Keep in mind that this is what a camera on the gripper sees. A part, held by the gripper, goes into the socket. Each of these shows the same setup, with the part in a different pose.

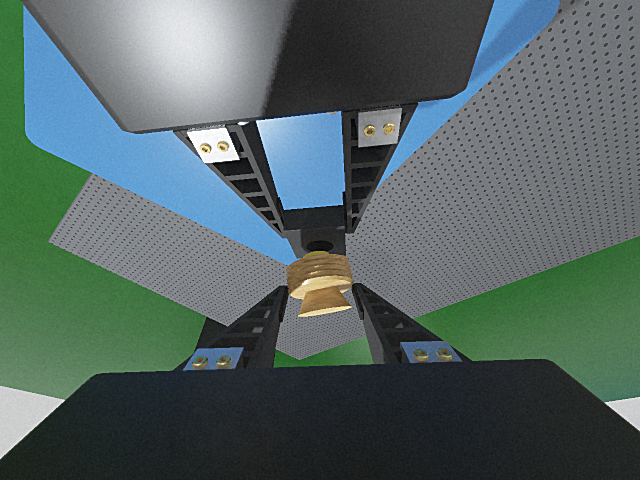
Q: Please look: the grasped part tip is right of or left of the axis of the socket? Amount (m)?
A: 0.0029 m left
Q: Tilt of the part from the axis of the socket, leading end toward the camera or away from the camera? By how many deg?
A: 0°
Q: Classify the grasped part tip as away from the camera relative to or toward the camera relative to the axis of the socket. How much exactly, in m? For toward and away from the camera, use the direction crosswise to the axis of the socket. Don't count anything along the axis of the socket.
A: 0.0036 m toward
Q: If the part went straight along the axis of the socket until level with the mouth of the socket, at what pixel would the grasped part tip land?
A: (315, 244)

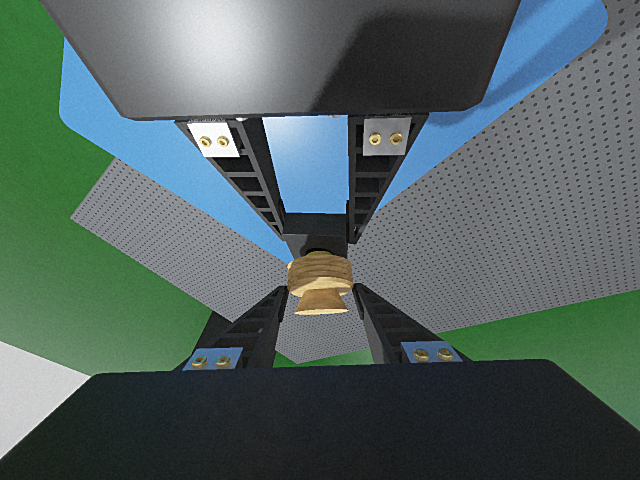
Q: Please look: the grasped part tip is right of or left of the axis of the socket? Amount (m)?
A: 0.0000 m
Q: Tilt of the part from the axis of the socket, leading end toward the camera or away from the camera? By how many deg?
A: 1° toward
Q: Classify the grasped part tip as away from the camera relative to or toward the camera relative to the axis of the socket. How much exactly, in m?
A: 0.0000 m
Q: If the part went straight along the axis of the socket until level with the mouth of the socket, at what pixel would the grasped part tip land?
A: (319, 254)

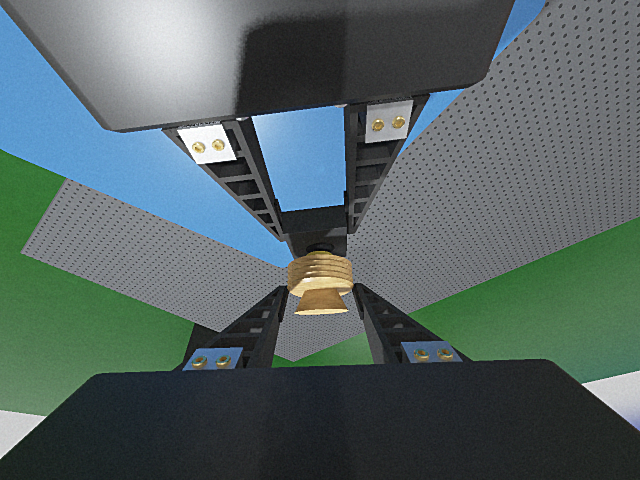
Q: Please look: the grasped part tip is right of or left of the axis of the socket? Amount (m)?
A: 0.0010 m left
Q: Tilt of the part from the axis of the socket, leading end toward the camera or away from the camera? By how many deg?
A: 1° away
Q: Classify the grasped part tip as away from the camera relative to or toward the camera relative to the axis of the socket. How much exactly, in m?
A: 0.0032 m away
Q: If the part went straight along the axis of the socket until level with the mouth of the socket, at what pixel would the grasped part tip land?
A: (318, 250)

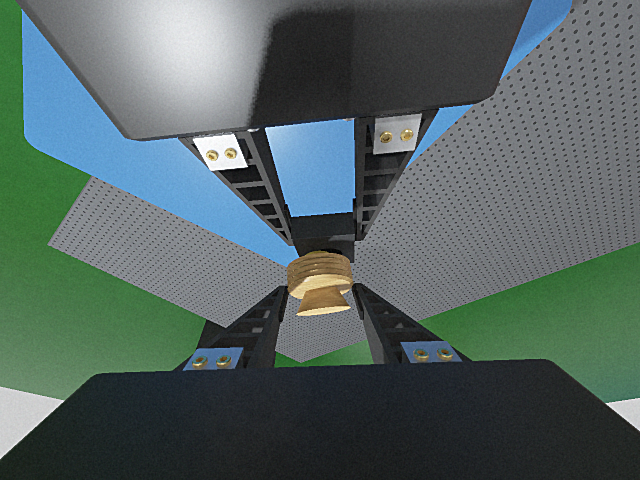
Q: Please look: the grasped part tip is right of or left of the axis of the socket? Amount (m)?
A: 0.0074 m left
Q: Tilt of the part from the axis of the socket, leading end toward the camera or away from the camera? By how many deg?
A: 3° away
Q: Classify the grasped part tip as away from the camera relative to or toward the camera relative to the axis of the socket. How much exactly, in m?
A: 0.0005 m away
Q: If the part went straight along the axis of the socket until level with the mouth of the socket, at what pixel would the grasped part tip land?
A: (317, 255)

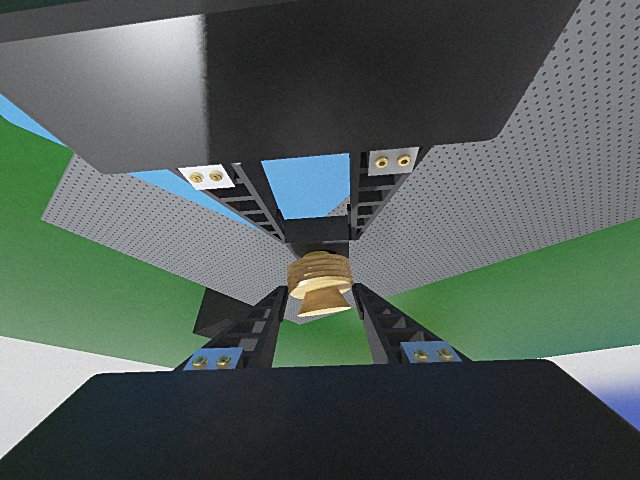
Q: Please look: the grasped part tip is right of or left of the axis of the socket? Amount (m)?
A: 0.0040 m left
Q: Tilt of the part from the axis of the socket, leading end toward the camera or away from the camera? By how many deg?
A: 9° away
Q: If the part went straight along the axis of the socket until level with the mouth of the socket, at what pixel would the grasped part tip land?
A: (316, 253)
